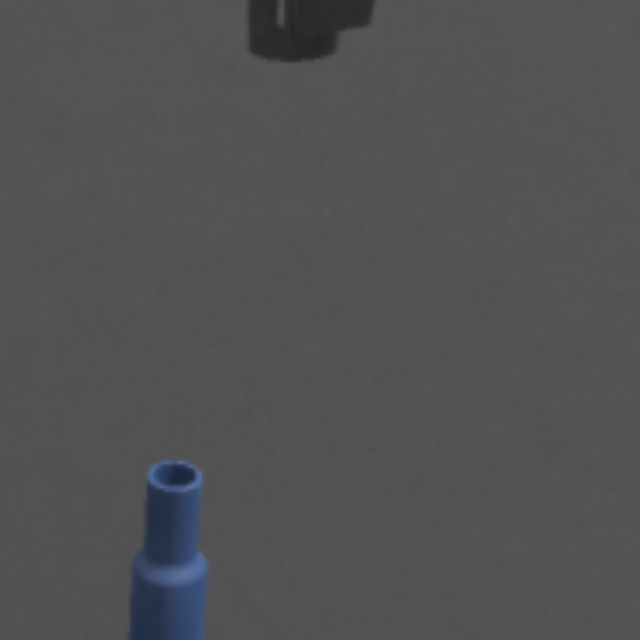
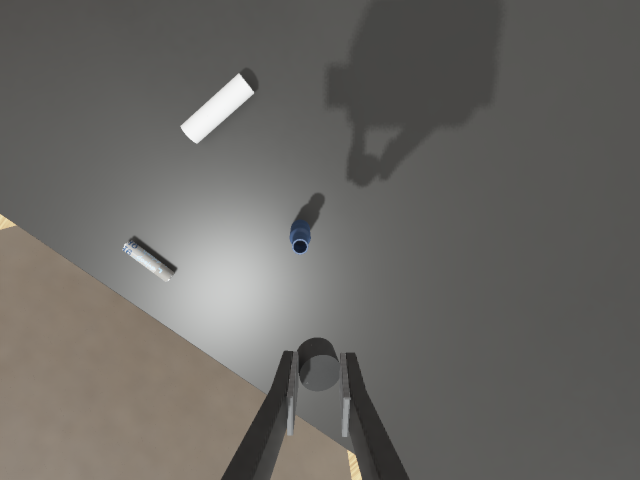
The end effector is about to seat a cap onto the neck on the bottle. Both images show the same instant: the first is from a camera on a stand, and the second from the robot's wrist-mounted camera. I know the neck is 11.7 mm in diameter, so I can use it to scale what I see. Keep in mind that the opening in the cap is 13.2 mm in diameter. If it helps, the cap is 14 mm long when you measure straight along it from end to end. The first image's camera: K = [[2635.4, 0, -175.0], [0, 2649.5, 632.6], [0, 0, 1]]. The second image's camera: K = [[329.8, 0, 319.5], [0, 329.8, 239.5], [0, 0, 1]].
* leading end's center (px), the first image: (293, 47)
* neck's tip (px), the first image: (174, 475)
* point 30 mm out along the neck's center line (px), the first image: (181, 353)
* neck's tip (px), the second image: (300, 246)
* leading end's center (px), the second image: (315, 354)
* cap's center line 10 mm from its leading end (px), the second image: (319, 368)
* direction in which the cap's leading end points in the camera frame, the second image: [-0.18, -0.27, 0.94]
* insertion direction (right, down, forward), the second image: [-0.05, -0.27, 0.96]
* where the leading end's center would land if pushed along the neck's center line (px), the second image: (310, 279)
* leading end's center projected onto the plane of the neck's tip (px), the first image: (263, 436)
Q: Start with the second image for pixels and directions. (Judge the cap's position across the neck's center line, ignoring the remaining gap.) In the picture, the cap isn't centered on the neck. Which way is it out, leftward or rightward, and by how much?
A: Rightward, 6 mm
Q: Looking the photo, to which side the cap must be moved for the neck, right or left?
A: Left
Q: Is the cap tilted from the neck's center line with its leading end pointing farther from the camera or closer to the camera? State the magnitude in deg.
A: 0.4° closer
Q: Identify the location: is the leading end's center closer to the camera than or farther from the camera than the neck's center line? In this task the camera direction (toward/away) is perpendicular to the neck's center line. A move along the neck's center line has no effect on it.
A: farther
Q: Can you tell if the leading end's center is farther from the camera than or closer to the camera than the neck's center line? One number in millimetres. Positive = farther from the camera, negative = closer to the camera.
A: 25
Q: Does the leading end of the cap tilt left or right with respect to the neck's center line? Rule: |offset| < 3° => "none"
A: left
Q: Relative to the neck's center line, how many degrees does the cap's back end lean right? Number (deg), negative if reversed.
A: 7.4
